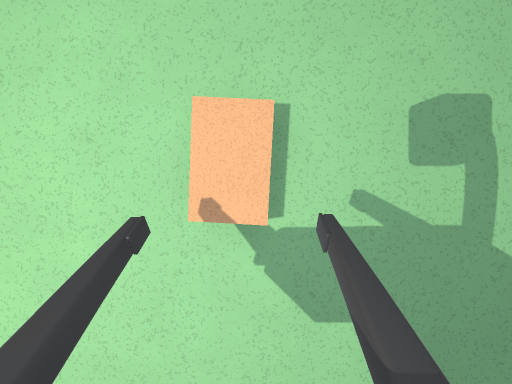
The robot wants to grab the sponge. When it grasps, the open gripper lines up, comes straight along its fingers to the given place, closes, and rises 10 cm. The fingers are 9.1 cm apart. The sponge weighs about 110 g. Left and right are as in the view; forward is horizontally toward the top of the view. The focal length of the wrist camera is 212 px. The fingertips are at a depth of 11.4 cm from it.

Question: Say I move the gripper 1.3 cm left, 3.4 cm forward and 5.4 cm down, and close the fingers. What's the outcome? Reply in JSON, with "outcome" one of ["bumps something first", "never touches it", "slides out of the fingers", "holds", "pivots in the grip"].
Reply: {"outcome": "holds"}
